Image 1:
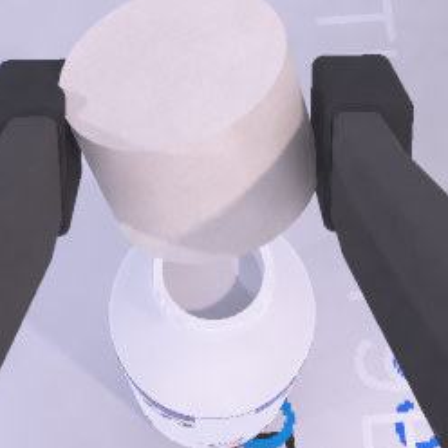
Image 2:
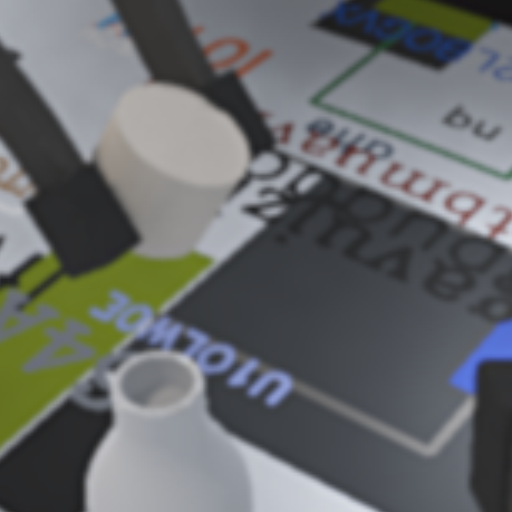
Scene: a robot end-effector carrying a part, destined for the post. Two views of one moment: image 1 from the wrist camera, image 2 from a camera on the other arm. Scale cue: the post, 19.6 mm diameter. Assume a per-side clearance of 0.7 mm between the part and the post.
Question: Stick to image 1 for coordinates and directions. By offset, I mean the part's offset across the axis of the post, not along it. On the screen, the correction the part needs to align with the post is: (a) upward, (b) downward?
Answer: (b) downward
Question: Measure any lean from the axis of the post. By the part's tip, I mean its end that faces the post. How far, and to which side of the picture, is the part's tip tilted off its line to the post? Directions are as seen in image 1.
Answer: 15° to the right
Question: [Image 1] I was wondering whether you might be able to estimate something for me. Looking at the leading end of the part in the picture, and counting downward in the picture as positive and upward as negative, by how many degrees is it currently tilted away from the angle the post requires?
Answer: +24°
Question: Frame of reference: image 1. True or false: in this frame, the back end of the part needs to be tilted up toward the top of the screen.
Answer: False
